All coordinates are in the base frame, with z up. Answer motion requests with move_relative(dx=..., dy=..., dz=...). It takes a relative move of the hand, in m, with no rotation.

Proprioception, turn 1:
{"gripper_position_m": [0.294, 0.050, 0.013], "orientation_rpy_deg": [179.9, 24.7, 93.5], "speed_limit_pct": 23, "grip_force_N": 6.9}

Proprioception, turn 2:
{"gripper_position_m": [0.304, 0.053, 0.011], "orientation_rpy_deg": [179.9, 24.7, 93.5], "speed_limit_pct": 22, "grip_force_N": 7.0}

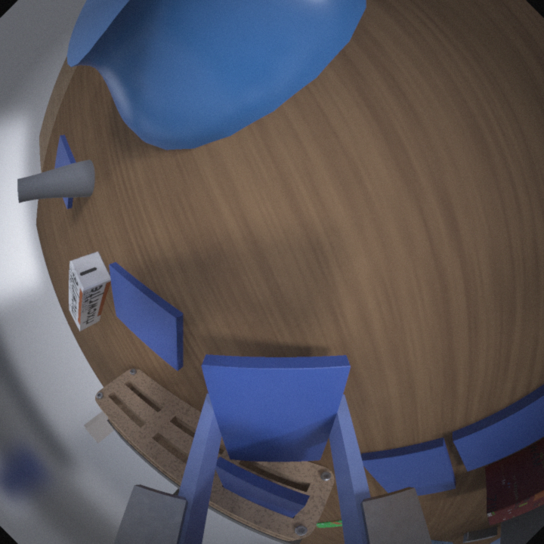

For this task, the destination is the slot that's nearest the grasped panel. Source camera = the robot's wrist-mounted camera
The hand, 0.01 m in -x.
move_relative(dx=-0.010, dy=0.000, dz=0.000)
